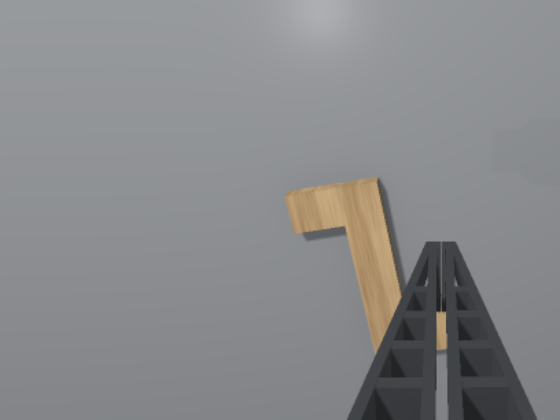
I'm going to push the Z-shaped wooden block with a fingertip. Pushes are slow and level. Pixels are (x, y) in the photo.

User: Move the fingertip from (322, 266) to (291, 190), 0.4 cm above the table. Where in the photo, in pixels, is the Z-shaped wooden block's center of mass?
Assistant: (377, 270)

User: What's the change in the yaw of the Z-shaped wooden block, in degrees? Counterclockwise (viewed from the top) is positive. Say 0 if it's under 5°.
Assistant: -12
